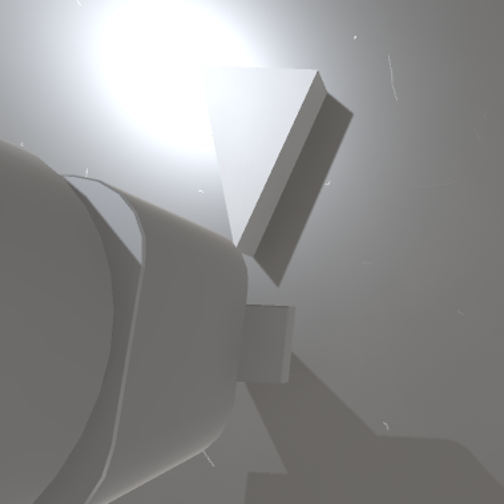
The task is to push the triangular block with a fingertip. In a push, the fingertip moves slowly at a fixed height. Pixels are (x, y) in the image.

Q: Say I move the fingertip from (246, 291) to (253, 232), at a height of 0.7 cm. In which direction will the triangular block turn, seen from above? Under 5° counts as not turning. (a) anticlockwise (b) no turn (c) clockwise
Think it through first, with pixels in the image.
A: In the image, it goes mostly up.
The center of mass is at (259, 134). Projected to the push's height, it's at (262, 138).
The push's line passes through the center of mass.
Pushing up, through the center of mass, slides it with almost no turn.
Answer: b
